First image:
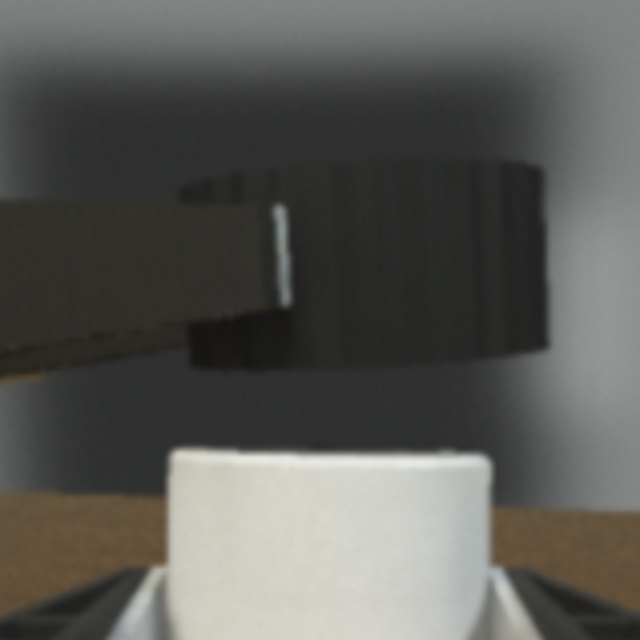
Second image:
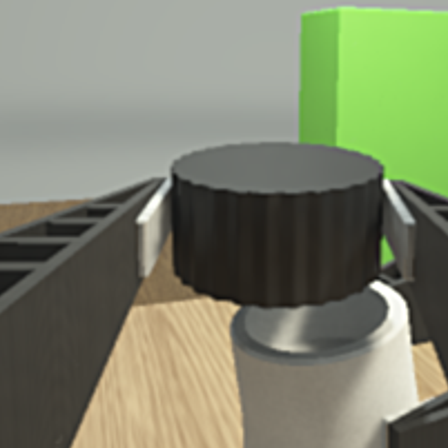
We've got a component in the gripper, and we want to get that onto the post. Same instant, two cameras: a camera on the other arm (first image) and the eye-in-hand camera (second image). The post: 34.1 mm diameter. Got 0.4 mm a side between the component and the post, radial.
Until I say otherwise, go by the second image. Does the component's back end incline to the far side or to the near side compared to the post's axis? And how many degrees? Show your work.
If it were straight, the component would be seen about 68° from end-on
It's seen about 68° from end-on
Its back end leans 68 - 68 = 0°
So: 0 degrees
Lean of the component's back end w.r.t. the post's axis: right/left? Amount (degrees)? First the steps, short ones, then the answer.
Leading end at (276, 260)
10 mm back along its center line: (277, 210)
If it were straight, that would be at (269, 210)
The difference has a component of 7.2 px right
At about 5.25 px/mm, that's 7.2 / 5.25 = 1.4 mm
Its back end leans asin(1.4 / 10) = 8° that way, so its leading end points left
So: 8 degrees right
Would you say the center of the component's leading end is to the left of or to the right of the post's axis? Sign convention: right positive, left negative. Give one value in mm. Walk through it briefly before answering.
Leading end at (276, 260), post at (316, 311)
Gap along the axis ≈ 10.8 mm
Pushed straight on, it lands at (284, 312)
Its miss has a component of 31.7 px left
Scale that way ≈ 5.17 px/mm
Offset = 31.7 / 5.17 = 6.1 mm
So: -6.1
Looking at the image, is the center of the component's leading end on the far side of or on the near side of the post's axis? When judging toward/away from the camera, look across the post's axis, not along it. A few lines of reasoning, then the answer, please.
The second image: leading end at (276, 260), post at (316, 311)
The first image: leading end at (369, 356), post at (330, 453)
Let g be the gap along the axis, d the offset away from the second image's camera, and s the offset to the right in the second image
s ≈ -6.1 mm
In the second image it looks 10.1 mm out along the axis: 0.89 g + 0.45 d + 0.01 s = 10.1
In the first image it looks 4.1 mm across the axis (right is positive): 0.87 d - 0.49 s = 4.1
Solving: g = 10.8 mm, d = 1.3 mm
So: far side
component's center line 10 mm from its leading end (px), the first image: (364, 266)
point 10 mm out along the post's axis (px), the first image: (332, 360)
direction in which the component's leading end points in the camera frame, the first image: [0.05, 0.99, 0.10]
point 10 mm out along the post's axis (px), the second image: (309, 262)
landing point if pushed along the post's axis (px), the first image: (367, 452)
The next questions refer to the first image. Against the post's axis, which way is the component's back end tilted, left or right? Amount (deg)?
4 degrees left
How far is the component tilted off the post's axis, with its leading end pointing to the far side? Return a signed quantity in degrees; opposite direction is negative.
7
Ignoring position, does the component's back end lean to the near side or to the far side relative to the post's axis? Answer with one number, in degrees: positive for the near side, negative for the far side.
7
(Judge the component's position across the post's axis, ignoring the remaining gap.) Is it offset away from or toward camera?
Away
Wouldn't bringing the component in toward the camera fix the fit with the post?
Yes
